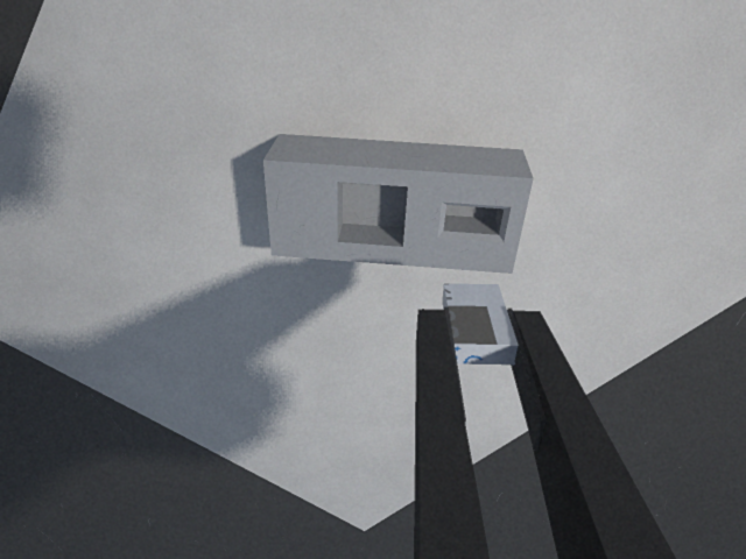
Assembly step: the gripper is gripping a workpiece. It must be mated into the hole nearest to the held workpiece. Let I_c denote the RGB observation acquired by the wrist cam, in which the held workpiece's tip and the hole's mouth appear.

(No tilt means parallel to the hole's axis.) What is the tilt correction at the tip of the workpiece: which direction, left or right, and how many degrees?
Right, 4.3°
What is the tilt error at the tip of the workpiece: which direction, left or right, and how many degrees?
Left, 4.3°
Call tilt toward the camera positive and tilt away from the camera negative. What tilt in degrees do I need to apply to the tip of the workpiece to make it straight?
+1.8°
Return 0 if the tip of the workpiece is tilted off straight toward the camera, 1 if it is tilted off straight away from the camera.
1
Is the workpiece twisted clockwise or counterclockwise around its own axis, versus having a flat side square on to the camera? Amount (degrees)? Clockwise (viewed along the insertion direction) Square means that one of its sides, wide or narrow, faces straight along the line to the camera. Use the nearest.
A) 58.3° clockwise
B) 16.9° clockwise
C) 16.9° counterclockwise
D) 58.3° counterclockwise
B
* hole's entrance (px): [473, 222]
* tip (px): [469, 292]
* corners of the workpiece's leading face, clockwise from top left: [443, 283], [498, 284], [495, 302], [442, 301]
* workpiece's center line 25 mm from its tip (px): [483, 349]
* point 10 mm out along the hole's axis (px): [475, 237]
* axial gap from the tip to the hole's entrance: 38.5 mm
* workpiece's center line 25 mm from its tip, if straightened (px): [475, 352]
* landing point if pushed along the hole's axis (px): [463, 226]
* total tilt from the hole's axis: 4.7°
